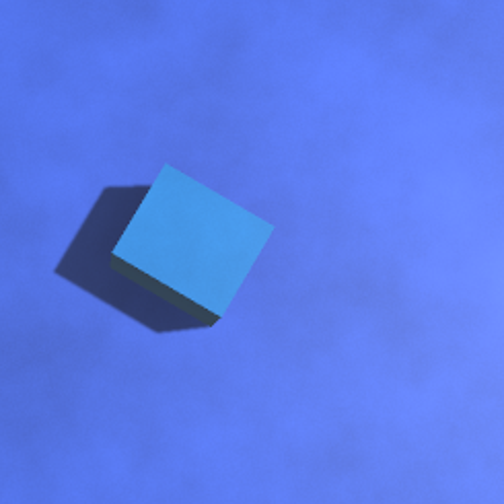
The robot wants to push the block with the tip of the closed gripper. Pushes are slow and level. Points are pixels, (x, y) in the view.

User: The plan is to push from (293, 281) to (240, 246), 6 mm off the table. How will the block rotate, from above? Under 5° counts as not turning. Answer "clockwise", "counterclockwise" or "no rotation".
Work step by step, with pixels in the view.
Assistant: In the view, it goes mostly left.
The center of mass is at (189, 247). Projected to the push's height, it's at (186, 252).
The push's line passes above the center of mass.
Pushing left, above the center of mass, turns it counterclockwise.
Answer: counterclockwise
